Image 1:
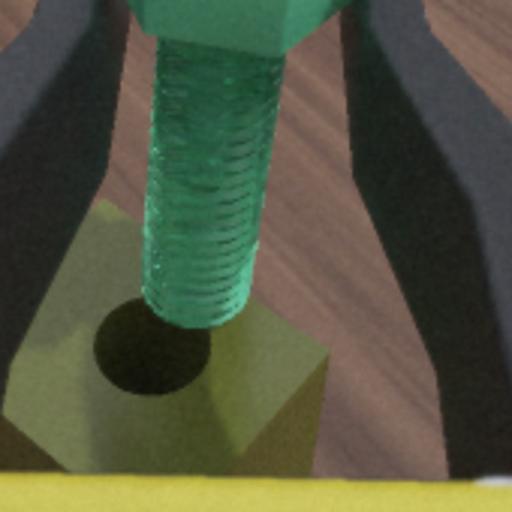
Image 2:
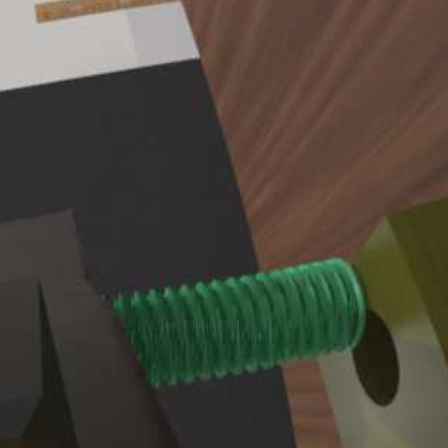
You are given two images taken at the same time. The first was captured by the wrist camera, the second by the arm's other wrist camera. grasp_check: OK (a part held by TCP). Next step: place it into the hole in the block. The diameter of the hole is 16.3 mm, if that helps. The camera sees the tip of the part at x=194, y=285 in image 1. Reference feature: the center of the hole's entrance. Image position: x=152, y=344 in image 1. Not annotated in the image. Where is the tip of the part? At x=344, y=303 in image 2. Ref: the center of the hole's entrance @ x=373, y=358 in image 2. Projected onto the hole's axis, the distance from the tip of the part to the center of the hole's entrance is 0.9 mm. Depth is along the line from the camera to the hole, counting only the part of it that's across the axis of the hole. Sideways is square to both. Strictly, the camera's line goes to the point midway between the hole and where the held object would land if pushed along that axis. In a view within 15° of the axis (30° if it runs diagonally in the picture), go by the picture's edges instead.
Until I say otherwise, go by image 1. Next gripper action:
Swing the part's tail end 3° left, pivoting on its leading end. Move the part 6 mm left and 9 mm towards the camera. Then slide it straight in.
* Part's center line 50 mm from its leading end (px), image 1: x=225, y=14
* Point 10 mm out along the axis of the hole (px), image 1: x=152, y=299
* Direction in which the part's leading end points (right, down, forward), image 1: [-0.10, 0.78, 0.62]
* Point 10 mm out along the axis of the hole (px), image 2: x=318, y=375
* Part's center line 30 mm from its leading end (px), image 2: x=171, y=336
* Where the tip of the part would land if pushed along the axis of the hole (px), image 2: x=349, y=302
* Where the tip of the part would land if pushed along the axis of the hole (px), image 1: x=194, y=289
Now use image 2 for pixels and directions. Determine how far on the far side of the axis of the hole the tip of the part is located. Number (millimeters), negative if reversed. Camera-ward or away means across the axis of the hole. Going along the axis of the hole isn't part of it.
4
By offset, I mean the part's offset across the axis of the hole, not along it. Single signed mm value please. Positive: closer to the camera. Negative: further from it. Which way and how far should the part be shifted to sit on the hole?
4
